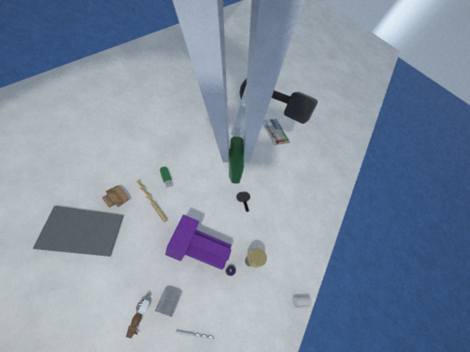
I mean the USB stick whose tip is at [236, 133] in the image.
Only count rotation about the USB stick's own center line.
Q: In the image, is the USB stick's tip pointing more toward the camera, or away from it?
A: away
